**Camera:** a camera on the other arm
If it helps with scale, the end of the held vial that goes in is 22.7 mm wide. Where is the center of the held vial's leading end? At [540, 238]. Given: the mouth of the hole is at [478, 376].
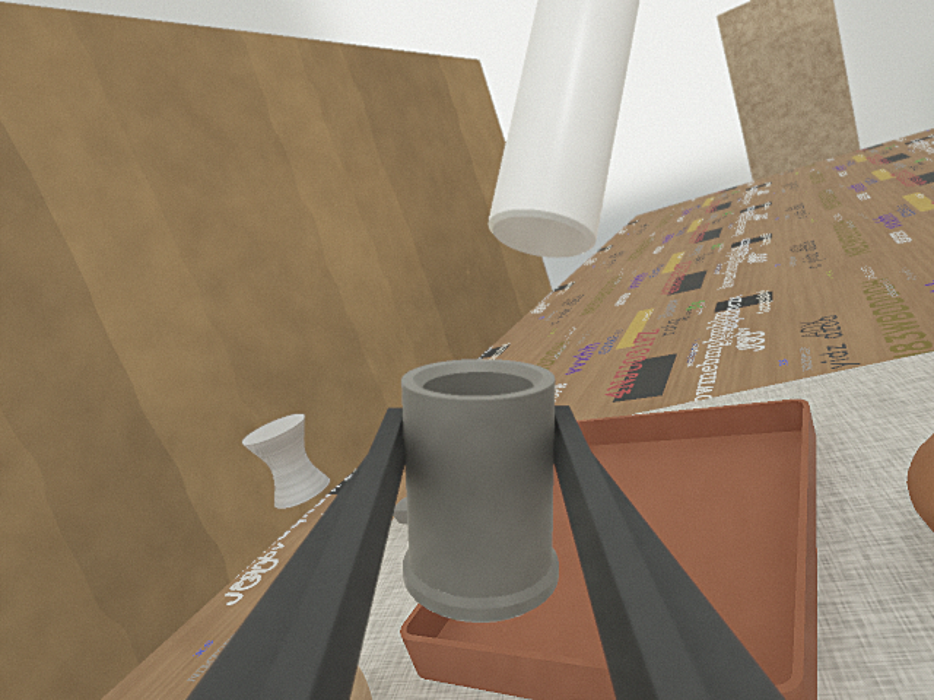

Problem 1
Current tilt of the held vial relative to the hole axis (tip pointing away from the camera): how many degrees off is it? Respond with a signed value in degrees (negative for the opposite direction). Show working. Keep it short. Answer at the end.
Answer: If it were straight, the held vial would be seen about 88° from end-on
It's seen about 112° from end-on
Its rear end leans 112 - 88 = 24° away from the camera, so its tip points towards the camera
Final answer: -24

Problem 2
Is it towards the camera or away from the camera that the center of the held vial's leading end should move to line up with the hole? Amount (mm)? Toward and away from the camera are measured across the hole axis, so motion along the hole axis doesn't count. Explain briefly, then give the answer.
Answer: Tip at [540, 238], hole at [478, 376]
Gap along the axis ≈ 28.7 mm
Pushed straight in, it lands at [539, 370]
Its miss has a component of 6.1 px away from the camera
Scale that way ≈ 1.19 px/mm
Offset = 6.1 / 1.19 = 5.1 mm
Final answer: towards, 5.1 mm

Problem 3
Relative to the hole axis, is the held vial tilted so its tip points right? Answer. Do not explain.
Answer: no

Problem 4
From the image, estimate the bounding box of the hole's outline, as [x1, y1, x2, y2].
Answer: [422, 363, 534, 393]

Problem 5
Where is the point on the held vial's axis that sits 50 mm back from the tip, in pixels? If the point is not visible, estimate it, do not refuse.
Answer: [582, 32]

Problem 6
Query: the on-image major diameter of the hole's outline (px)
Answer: 112 px

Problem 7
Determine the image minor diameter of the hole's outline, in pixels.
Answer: 29 px

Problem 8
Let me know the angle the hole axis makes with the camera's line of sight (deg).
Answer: 75°

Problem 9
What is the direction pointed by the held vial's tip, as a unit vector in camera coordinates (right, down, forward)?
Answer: [-0.21, 0.96, -0.18]
